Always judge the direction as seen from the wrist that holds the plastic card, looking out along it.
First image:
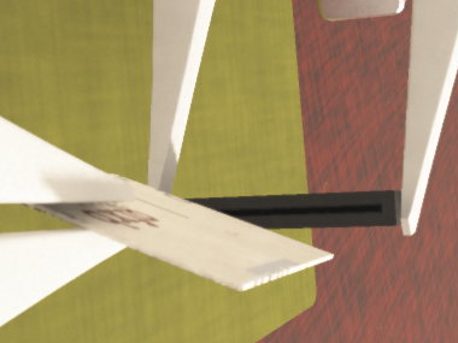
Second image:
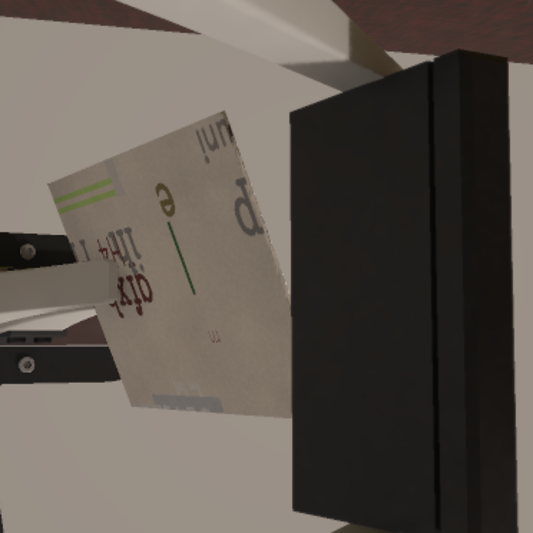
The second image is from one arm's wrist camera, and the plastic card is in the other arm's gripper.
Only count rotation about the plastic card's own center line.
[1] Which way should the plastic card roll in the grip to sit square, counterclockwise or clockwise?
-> counterclockwise
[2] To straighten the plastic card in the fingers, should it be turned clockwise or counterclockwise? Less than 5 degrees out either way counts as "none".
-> counterclockwise
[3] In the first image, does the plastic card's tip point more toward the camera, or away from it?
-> away
